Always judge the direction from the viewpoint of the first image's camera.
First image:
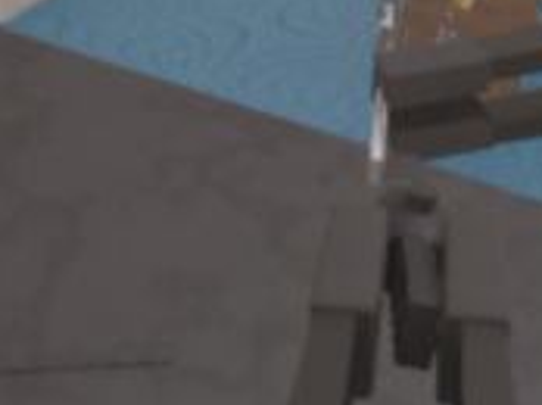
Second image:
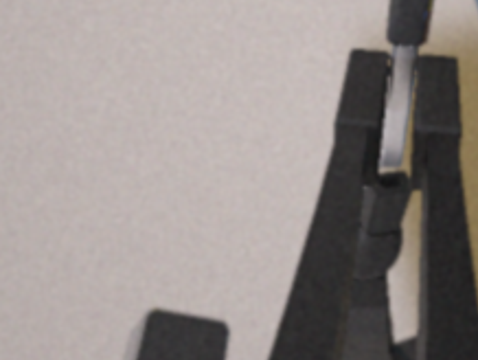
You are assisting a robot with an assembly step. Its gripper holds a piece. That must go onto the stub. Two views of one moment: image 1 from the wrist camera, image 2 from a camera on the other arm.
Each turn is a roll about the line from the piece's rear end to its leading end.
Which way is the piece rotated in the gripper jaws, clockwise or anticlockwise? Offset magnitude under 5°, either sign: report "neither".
clockwise
